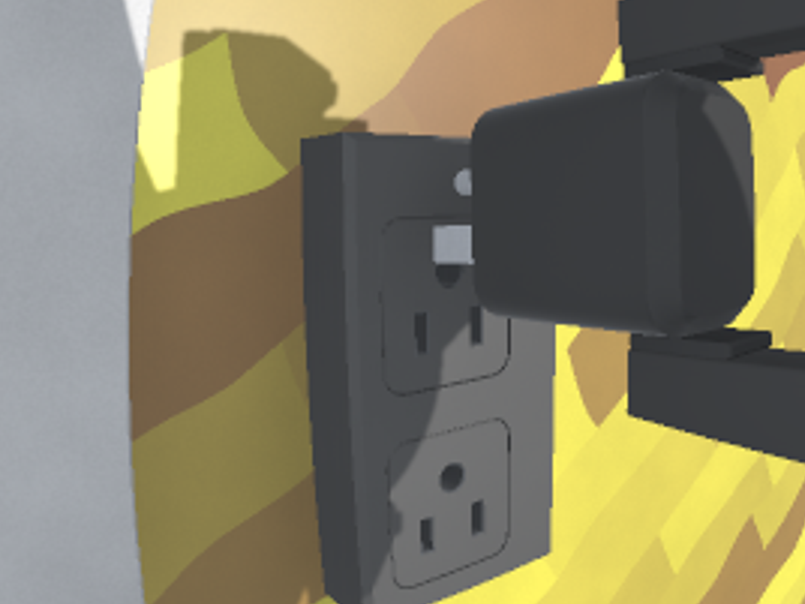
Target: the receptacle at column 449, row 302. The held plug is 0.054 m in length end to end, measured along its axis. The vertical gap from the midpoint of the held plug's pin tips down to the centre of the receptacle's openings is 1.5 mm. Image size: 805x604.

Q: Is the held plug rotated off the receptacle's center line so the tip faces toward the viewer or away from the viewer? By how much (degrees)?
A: Away, 2 degrees

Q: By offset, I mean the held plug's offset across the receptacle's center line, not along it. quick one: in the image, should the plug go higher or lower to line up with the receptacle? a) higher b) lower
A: b

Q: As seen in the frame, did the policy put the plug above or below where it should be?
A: Above

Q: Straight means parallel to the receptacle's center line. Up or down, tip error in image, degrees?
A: Down 3°

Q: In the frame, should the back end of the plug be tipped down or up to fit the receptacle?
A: down

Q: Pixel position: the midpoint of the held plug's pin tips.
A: (464,215)

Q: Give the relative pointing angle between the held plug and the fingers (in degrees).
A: 0 degrees

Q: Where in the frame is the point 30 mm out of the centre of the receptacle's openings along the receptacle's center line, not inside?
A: (568,325)

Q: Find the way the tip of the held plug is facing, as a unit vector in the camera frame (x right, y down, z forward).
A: [-0.61, 0.02, 0.79]

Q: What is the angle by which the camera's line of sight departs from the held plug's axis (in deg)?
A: 37 degrees

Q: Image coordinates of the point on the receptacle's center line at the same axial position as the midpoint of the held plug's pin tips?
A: (454,303)

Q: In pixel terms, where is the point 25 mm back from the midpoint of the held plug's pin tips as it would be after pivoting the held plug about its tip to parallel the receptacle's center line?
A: (562,218)

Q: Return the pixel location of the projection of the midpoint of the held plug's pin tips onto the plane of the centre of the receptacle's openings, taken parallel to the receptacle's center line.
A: (459,215)
